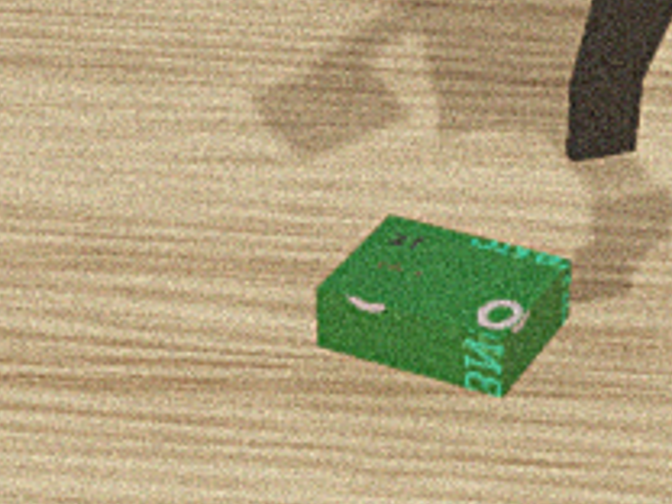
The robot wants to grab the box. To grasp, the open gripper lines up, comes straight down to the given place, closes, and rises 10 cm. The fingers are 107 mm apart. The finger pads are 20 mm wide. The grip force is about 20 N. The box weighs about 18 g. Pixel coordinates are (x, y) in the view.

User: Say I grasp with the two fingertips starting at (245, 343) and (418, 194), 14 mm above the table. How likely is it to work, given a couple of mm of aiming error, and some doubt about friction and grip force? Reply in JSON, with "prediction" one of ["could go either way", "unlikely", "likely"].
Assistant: {"prediction": "could go either way"}
